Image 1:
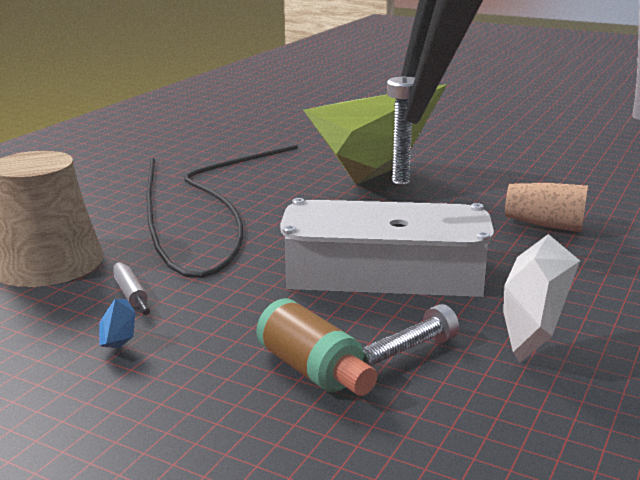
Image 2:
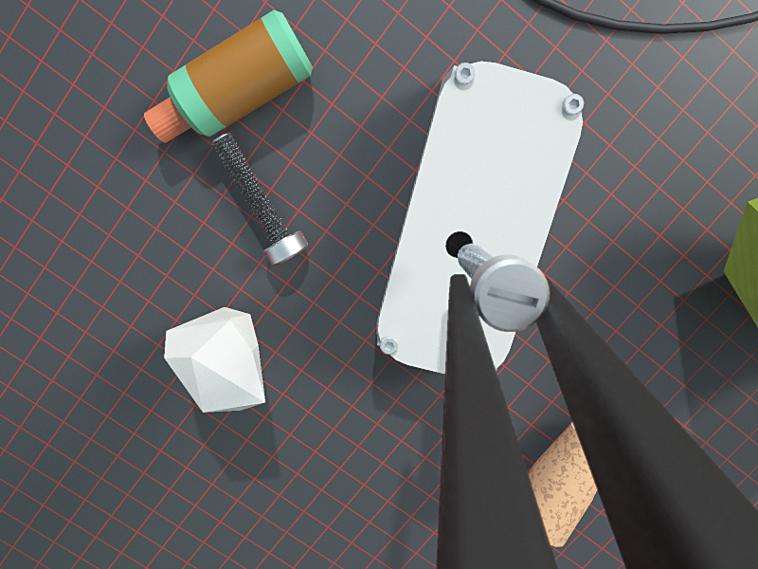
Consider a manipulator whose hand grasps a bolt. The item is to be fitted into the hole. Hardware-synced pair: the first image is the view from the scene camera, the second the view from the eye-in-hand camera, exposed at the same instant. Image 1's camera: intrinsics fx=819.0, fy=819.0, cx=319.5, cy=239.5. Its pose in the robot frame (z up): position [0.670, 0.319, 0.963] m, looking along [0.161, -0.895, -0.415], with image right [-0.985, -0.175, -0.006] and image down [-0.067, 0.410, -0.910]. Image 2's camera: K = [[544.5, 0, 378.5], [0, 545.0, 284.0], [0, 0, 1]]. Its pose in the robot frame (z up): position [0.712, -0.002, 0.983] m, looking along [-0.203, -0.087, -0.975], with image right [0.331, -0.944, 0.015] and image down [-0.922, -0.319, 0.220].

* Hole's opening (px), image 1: [398, 223]
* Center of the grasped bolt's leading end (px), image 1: [401, 181]
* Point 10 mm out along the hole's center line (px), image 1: [399, 203]
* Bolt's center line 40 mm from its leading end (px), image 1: [404, 96]
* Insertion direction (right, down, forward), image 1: [0.01, 0.91, 0.42]
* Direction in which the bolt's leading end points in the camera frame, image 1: [0.01, 0.91, 0.42]
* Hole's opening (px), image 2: [459, 245]
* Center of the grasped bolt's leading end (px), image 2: [470, 257]
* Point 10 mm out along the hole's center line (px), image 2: [464, 250]
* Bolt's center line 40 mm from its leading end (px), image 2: [504, 289]
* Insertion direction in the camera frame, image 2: [-0.02, -0.22, 0.98]
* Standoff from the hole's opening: 21.1 mm
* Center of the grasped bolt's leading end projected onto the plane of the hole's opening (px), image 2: [459, 245]
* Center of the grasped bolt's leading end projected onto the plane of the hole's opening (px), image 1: [399, 223]
